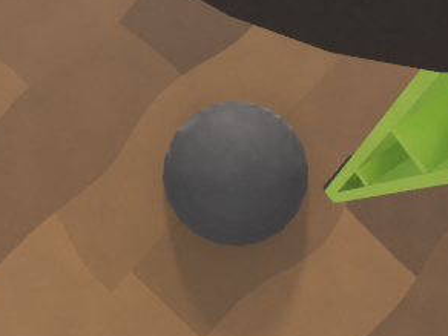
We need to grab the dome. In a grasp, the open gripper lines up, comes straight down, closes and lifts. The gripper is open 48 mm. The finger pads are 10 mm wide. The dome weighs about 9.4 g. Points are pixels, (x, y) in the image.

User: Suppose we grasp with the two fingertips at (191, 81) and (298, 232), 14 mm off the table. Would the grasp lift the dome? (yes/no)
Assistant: no
